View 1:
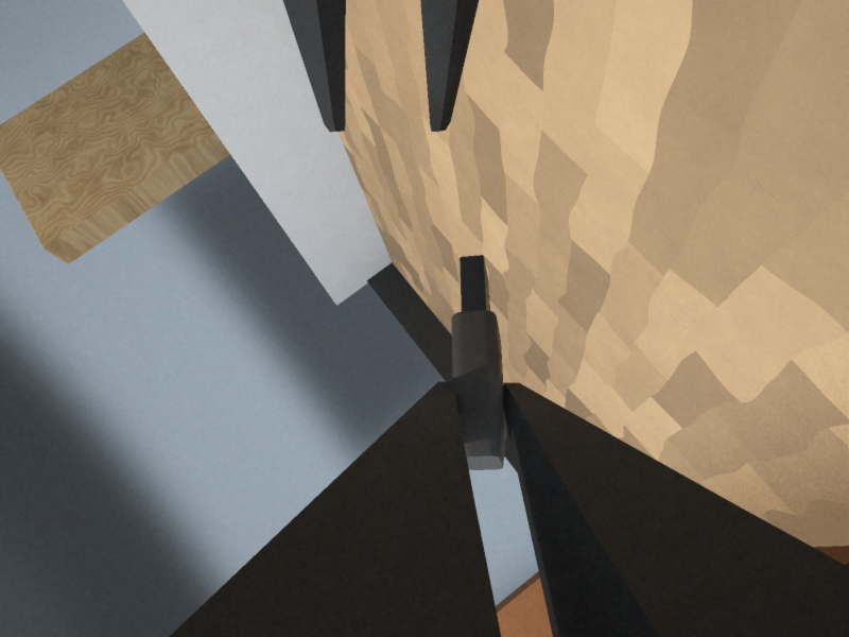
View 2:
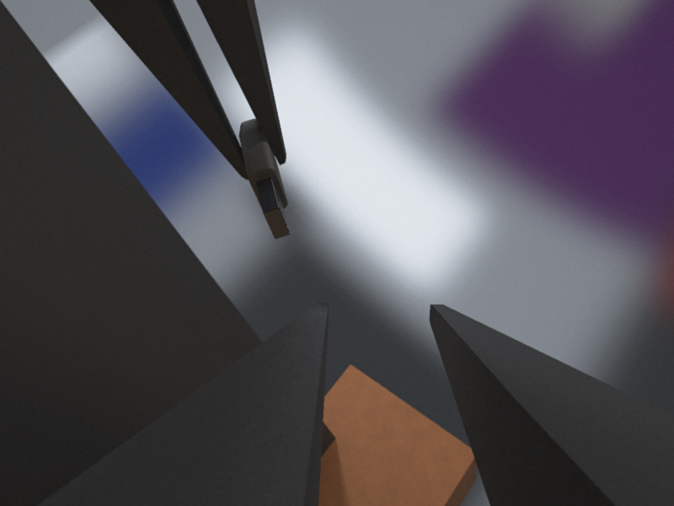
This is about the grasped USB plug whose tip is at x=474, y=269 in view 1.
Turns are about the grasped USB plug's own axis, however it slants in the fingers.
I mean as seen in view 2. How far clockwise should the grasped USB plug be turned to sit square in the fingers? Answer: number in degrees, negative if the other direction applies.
-9.8
